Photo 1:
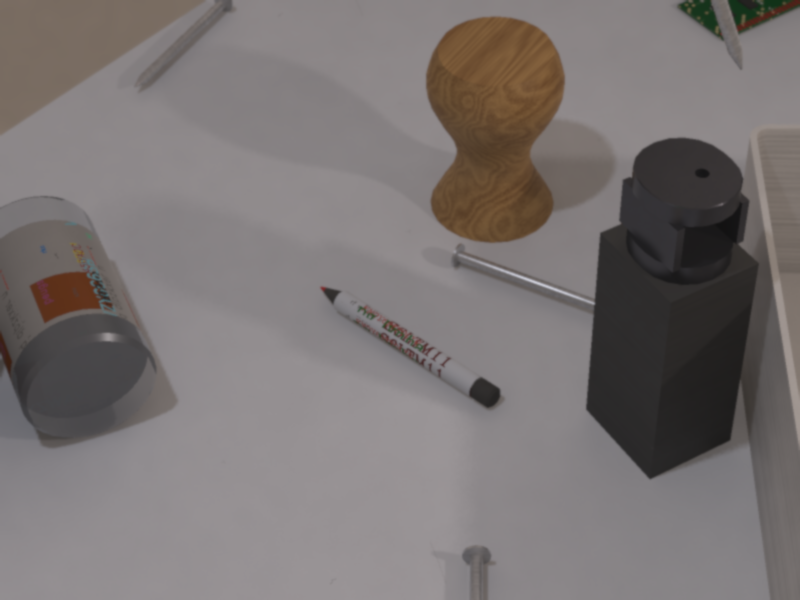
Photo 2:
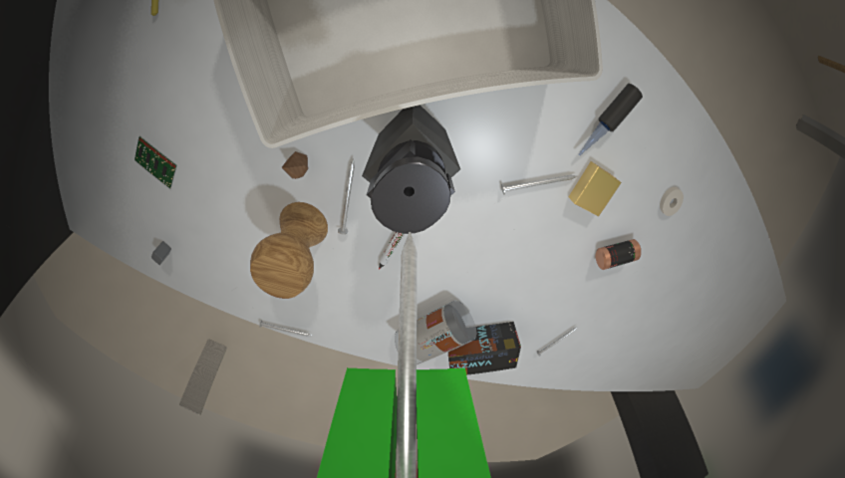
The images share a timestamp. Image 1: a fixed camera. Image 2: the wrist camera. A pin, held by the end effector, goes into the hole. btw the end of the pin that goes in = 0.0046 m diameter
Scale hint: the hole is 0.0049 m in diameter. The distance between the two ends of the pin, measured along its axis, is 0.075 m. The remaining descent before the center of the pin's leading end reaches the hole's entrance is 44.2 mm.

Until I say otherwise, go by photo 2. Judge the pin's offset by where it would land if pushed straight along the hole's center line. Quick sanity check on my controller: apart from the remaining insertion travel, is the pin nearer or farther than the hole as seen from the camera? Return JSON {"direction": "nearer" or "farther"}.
{"direction": "nearer"}
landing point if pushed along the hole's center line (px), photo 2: (410, 174)
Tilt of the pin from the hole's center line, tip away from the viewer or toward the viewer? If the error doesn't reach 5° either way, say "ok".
toward
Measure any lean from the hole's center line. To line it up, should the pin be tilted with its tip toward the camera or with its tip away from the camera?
Tilt it 22° with its tip away from the camera.
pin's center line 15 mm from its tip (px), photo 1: (728, 29)
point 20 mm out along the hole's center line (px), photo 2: (408, 214)
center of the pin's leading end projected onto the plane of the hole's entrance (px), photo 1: (726, 178)
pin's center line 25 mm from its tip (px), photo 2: (408, 312)
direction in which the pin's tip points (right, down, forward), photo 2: [0.00, -0.84, 0.55]
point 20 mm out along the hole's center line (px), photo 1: (708, 125)
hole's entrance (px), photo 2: (409, 191)
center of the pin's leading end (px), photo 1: (741, 69)
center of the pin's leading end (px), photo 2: (409, 232)
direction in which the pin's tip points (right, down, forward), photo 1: [0.37, 0.75, 0.55]
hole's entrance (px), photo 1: (702, 173)
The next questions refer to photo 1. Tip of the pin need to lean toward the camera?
No
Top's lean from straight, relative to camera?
3° away from the camera.
